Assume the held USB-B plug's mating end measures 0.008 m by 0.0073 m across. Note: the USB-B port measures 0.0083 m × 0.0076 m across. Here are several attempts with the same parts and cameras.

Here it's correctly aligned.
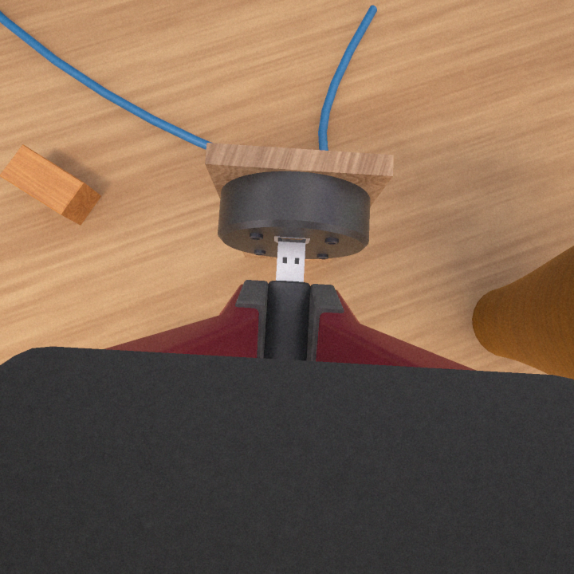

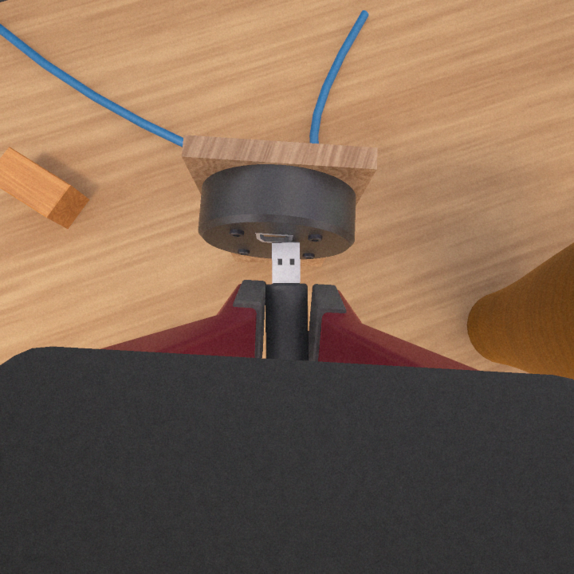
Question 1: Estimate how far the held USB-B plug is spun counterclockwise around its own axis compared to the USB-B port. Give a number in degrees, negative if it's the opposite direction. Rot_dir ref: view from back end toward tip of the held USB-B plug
0
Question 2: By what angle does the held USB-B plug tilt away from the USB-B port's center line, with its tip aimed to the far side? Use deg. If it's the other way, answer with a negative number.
-7

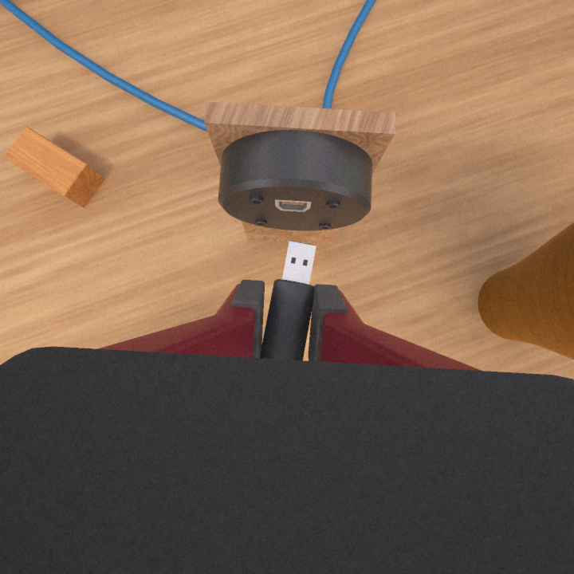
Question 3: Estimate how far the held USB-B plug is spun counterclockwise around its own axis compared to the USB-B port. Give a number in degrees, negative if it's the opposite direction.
-1
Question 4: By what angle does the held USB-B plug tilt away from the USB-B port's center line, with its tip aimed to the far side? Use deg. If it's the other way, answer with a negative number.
0

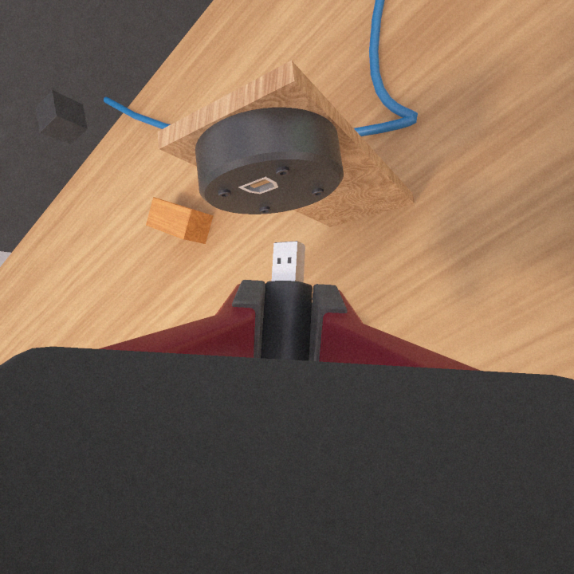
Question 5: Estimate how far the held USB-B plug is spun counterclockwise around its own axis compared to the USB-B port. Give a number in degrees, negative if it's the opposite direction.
0
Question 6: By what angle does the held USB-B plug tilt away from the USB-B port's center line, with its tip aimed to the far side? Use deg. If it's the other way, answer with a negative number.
-2

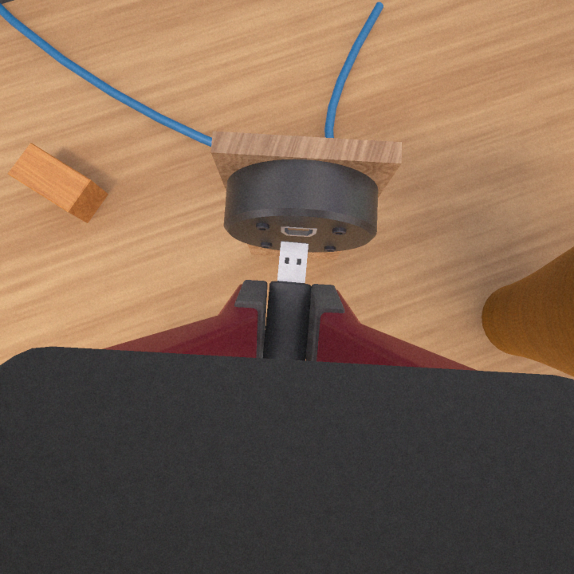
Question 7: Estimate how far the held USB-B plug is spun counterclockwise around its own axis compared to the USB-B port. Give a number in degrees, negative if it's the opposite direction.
-1
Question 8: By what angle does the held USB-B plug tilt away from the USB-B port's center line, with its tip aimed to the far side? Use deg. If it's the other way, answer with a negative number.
-3

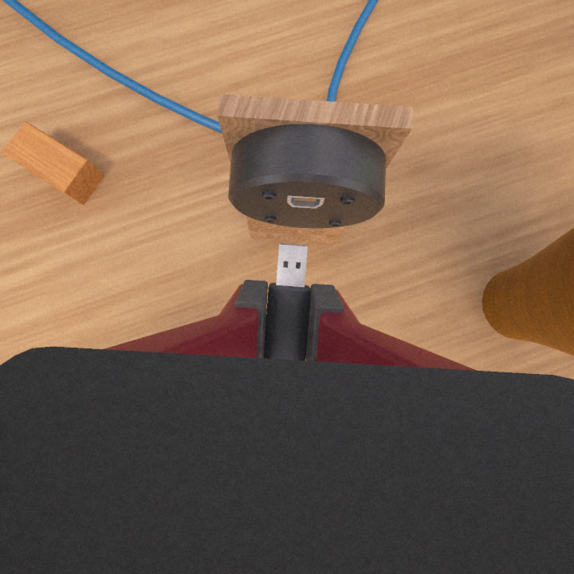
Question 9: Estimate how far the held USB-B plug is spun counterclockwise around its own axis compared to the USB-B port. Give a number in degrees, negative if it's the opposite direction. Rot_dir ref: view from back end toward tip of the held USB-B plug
0
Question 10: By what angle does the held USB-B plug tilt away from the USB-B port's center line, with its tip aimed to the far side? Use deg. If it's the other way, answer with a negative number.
-13

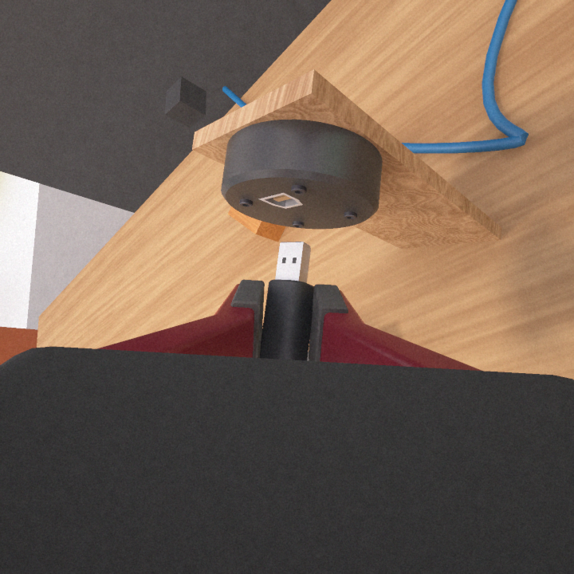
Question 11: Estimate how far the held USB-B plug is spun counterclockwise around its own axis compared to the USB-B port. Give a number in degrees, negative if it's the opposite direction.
-14
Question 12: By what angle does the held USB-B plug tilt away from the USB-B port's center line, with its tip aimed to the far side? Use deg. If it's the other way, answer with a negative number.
1

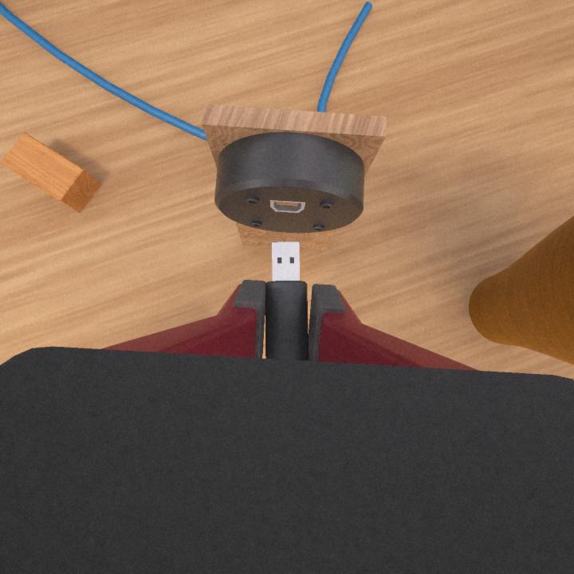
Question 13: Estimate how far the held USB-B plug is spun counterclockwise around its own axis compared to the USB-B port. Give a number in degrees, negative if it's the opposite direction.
0
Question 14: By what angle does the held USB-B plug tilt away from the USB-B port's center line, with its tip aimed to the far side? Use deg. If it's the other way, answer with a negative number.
-1
